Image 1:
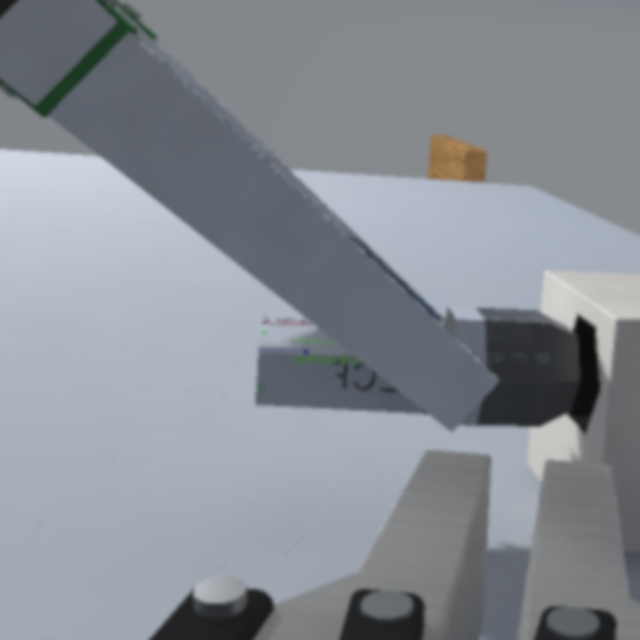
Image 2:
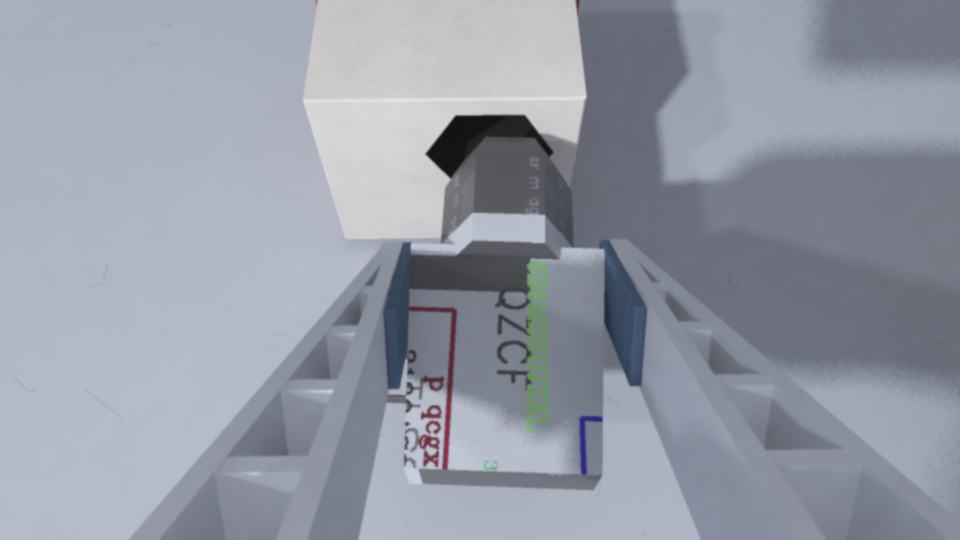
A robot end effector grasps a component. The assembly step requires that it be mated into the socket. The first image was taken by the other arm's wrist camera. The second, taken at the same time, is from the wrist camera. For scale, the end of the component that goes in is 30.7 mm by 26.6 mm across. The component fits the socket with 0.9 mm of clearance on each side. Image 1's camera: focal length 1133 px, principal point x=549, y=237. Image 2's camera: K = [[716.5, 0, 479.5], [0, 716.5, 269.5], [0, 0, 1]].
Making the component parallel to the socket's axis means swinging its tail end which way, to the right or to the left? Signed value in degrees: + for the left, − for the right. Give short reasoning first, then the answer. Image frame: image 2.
Tip at x=508, y=163
50 mm back along its center line: x=504, y=350
If it were straight, that would be at x=516, y=350
The difference has a component of 11.5 px to the left
At about 4.72 px/mm, that's 11.5 / 4.72 = 2.4 mm
Its tail end leans asin(2.4 / 50) = 3° that way, so its tip points to the right
Answer: -3
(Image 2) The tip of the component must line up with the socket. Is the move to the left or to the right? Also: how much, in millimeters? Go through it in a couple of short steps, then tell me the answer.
Tip at x=508, y=163, socket at x=489, y=153
Gap along the axis ≈ 5.2 mm
Pushed straight in, it lands at x=508, y=147
Its miss has a component of 18.8 px to the right
Scale that way ≈ 3.97 px/mm
Offset = 18.8 / 3.97 = 4.7 mm
Answer: 4.7 mm left
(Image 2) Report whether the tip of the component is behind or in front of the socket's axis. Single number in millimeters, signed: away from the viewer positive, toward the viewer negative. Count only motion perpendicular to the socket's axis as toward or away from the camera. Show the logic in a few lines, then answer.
Image 2: tip at x=508, y=163, socket at x=489, y=153
Image 1: tip at x=568, y=368, socket at x=581, y=372
Let g be the gap along the axis, d the offset away from image 2's camera, and s the offset to the right in image 2
s ≈ 4.7 mm
In image 2 it looks 2.7 mm out along the axis: 0.77 g + 0.63 d - 0.01 s = 2.7
In image 1 it looks -1.0 mm across the axis (down is positive): 0.98 d + 0.21 s = -1.0
Solving: g = 5.2 mm, d = -2.0 mm
Answer: -2.0
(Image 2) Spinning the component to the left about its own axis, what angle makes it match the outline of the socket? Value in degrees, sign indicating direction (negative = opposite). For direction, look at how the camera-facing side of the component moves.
0
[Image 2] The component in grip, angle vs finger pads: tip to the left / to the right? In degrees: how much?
3° right
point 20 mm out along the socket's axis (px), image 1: x=507, y=371
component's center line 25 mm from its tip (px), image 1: x=472, y=365
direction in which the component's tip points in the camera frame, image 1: [0.97, 0.06, 0.23]
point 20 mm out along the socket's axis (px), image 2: x=491, y=218
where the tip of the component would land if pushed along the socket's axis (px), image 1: x=587, y=368
